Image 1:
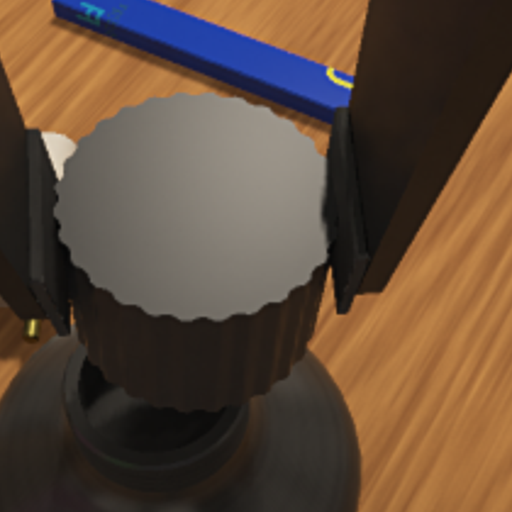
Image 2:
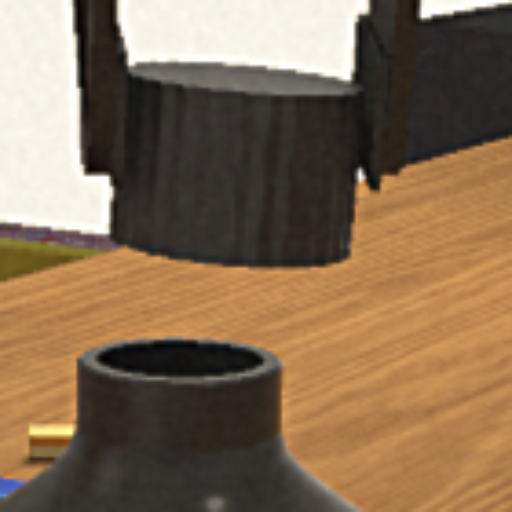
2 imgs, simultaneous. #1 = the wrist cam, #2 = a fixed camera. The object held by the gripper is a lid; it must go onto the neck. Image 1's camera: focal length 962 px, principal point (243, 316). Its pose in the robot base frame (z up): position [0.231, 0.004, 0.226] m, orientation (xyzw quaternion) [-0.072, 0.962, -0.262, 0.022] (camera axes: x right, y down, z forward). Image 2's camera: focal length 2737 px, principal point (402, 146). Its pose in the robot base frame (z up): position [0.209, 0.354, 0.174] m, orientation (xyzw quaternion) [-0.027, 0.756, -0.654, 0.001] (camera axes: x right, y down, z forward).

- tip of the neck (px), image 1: (155, 380)
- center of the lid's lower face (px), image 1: (195, 302)
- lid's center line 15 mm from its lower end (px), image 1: (197, 248)
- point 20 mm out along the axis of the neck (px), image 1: (144, 322)
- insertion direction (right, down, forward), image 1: [0.00, 0.51, 0.86]
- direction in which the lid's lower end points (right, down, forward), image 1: [-0.06, 0.51, 0.86]
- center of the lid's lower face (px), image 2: (229, 244)
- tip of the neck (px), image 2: (180, 358)
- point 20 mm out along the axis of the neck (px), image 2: (183, 233)
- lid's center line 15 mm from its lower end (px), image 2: (237, 151)
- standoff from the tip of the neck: 17.4 mm
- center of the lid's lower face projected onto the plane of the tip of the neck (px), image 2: (227, 351)
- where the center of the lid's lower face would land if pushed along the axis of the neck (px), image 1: (200, 354)
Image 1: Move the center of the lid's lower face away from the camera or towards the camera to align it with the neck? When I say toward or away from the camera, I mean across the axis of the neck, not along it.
towards
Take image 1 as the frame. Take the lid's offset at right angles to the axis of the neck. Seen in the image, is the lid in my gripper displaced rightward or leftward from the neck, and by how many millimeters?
Rightward, 8.3 mm
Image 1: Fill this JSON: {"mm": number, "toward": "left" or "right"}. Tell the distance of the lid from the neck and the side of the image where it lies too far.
{"mm": 8.3, "toward": "right"}
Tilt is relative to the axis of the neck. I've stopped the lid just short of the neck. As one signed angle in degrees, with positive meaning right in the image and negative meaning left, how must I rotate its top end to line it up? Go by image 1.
-4°
